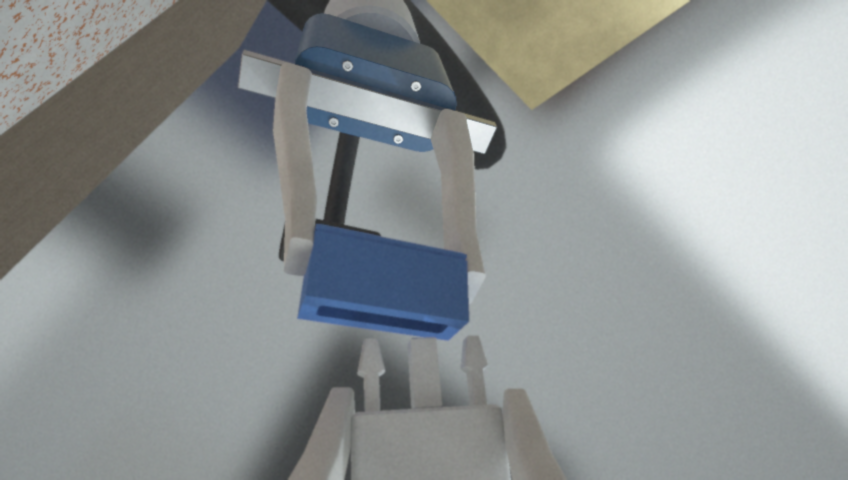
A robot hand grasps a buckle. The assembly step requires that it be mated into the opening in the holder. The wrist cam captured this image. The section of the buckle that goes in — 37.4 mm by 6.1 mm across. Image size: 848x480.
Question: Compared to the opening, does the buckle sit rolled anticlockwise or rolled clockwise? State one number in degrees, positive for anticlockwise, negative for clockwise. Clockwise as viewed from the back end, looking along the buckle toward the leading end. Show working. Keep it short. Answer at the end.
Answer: Across its leading end, its midline runs from (363, 341) to (476, 337)
Matched to the opening, that would run from (365, 338) to (473, 340)
So it's rolled about 10° anticlockwise
Answer: +10
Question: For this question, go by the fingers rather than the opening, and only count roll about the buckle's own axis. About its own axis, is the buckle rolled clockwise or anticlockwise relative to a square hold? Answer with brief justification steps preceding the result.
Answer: Across its leading end, its midline runs from (363, 341) to (476, 337)
Square in the fingers, that would run from (363, 344) to (478, 335)
So it's rolled about 11° clockwise
Answer: clockwise
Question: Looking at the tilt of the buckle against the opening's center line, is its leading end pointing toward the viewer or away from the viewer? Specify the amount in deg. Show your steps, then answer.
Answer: If it were straight, the buckle would be seen about 69° from end-on
It's seen about 76° from end-on
Its back end leans 76 - 69 = 7° away from the viewer, so its leading end points toward the viewer
Answer: 7° toward
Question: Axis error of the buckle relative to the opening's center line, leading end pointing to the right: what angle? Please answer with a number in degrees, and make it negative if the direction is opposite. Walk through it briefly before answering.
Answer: Leading end at (421, 339)
30 mm back along its center line: (429, 449)
If it were straight, that would be at (419, 448)
The difference has a component of 10.4 px to the right
At about 3.78 px/mm, that's 10.4 / 3.78 = 2.8 mm
Its back end leans asin(2.8 / 30) = 5° that way, so its leading end points to the left
Answer: -5
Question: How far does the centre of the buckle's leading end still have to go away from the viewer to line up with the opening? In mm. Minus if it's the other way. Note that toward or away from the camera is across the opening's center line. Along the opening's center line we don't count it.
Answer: -2.4
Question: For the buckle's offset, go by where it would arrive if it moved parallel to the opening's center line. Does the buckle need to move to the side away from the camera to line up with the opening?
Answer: No
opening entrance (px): (383, 320)
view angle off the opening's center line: 67°
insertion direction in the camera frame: [0.01, -0.85, 0.52]
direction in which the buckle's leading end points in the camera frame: [-0.08, -0.91, 0.41]
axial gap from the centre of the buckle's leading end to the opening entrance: 4.7 mm
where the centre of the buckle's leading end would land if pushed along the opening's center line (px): (421, 324)
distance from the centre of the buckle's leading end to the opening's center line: 11.5 mm
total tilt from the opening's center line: 9°
